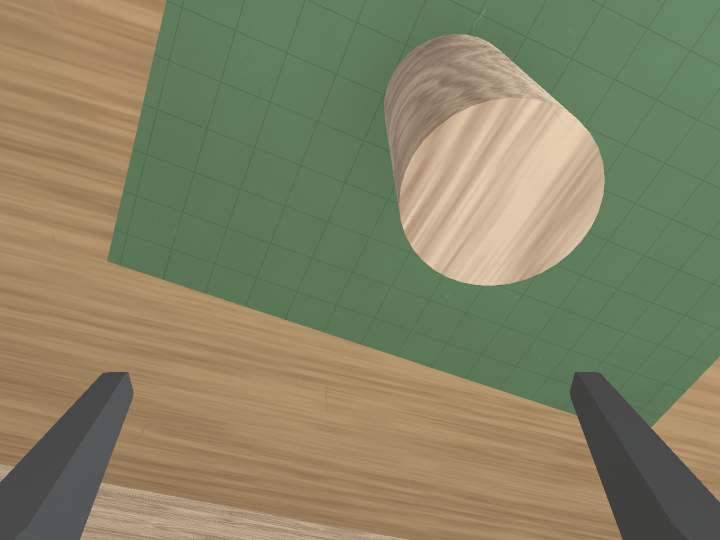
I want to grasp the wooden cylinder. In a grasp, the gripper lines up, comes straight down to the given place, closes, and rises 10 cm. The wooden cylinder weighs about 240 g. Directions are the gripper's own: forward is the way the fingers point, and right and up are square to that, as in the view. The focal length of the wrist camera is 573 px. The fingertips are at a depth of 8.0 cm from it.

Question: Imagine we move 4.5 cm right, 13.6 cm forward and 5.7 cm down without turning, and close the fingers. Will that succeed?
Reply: No

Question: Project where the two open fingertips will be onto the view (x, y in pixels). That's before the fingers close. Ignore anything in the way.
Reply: (389, 253) and (544, 254)

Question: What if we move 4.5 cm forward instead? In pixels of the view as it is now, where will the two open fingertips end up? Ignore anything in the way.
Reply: (203, 231) and (501, 232)

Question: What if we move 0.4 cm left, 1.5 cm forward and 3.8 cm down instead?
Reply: (175, 472) and (489, 472)

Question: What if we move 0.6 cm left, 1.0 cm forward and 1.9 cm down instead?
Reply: (139, 424) and (499, 423)

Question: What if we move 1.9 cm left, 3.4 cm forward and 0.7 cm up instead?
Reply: (81, 227) and (418, 228)

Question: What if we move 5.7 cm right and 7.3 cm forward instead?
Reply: (459, 181) and (705, 182)

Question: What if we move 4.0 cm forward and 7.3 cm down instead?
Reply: (235, 484) and (468, 484)
